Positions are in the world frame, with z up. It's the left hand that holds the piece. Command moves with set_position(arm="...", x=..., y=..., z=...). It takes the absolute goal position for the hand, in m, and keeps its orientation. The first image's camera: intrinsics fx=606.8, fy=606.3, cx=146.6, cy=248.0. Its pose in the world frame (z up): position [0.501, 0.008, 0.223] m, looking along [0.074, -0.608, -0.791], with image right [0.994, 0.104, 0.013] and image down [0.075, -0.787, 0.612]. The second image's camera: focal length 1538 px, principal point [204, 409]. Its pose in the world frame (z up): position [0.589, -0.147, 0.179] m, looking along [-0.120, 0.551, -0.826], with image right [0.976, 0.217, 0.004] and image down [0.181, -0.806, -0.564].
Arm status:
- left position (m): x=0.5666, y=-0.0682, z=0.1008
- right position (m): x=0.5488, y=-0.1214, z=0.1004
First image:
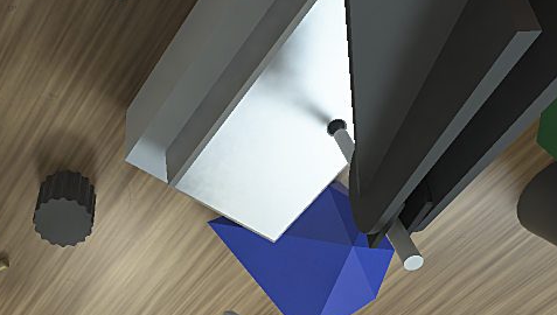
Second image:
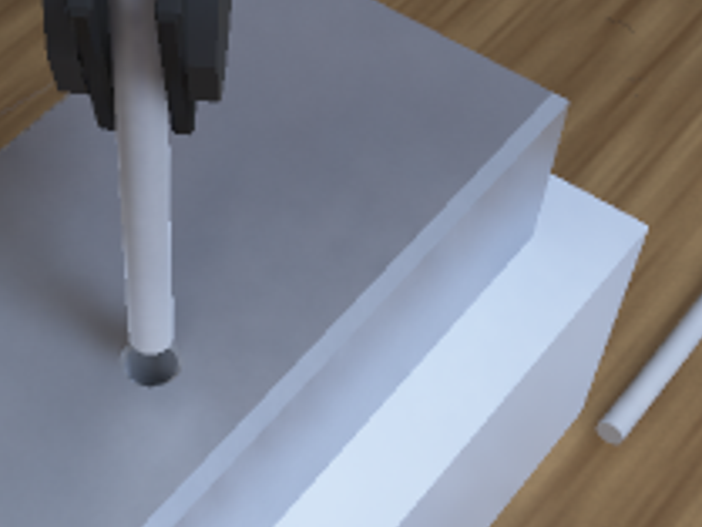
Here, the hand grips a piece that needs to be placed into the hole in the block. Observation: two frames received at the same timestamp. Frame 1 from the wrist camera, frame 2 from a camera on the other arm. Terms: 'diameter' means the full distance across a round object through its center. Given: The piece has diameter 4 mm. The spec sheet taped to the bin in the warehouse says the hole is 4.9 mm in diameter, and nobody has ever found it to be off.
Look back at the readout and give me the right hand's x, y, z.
x=0.5488, y=-0.1214, z=0.1004

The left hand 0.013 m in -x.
set_position(arm="left", x=0.5536, y=-0.0682, z=0.1008)
